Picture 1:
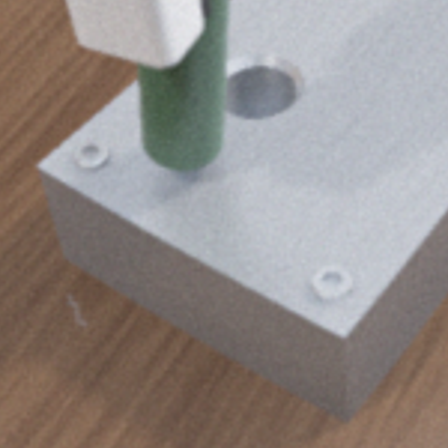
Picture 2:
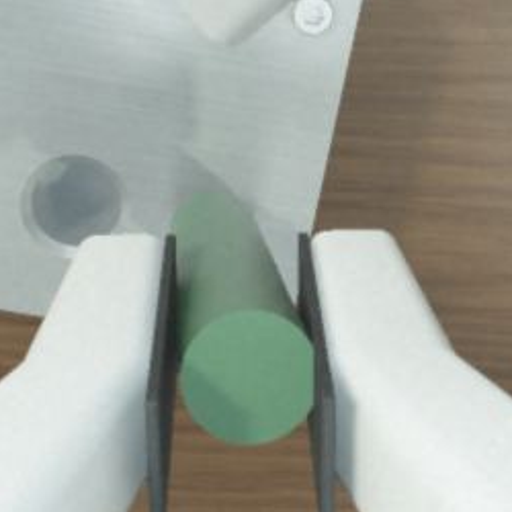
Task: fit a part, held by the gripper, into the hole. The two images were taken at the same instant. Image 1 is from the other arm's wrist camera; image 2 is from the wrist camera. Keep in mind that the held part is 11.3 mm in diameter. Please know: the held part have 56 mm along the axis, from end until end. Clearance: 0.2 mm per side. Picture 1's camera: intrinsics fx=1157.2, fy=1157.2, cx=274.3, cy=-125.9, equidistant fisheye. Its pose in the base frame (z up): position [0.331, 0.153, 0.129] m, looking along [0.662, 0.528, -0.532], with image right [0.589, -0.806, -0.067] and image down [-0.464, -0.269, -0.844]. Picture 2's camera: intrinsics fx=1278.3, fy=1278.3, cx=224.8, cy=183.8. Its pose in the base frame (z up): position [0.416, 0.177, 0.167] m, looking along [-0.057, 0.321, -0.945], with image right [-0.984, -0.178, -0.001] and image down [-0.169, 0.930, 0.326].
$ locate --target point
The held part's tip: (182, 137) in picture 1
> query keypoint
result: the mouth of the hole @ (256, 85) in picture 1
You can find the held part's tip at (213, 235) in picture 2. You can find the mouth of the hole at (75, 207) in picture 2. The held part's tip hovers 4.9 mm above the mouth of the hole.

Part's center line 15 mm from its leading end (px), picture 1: (182, 64)
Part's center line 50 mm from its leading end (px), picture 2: (244, 354)
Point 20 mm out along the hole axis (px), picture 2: (55, 269)
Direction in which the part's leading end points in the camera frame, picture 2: [-0.06, -0.16, 0.98]
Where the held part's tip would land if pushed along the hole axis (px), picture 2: (214, 221)
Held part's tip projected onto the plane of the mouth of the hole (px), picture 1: (186, 162)
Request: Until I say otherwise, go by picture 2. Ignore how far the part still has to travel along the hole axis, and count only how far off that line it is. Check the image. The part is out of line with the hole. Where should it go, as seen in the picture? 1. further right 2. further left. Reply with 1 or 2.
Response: 2
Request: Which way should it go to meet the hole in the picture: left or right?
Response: Left
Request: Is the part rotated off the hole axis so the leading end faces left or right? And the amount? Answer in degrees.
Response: Left, 2°
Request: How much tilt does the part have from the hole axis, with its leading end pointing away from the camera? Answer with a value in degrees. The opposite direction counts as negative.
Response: 10
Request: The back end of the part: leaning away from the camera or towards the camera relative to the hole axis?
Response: Towards
